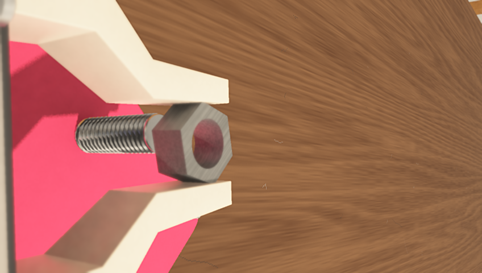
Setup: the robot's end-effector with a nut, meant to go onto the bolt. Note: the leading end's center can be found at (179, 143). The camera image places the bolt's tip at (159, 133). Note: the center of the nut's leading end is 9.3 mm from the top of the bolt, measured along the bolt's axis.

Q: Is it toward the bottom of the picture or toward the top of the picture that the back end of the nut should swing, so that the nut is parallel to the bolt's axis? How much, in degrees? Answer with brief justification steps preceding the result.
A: Leading end at (179, 143)
10 mm back along its center line: (213, 143)
If it were straight, that would be at (213, 143)
The difference has a component of 0.6 px toward the bottom of the picture
At about 4.68 px/mm, that's 0.6 / 4.68 = 0.1 mm
Its back end leans asin(0.1 / 10) = 1° that way, so its leading end points toward the top of the picture
=> Up, 1°
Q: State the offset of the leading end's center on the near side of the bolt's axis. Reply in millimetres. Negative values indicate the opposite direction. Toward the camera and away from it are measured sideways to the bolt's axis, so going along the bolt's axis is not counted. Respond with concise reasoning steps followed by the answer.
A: Leading end at (179, 143), bolt at (159, 133)
Gap along the axis ≈ 9.3 mm
Pushed straight on, it lands at (150, 143)
Its miss has a component of 9.9 px to the near side
Scale that way ≈ 3.01 px/mm
Offset = 9.9 / 3.01 = 3.3 mm
=> 3.3
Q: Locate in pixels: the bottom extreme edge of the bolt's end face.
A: (160, 152)
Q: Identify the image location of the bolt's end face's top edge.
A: (159, 113)
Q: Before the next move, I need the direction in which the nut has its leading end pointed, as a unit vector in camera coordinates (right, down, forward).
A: [-0.82, 0.01, 0.58]
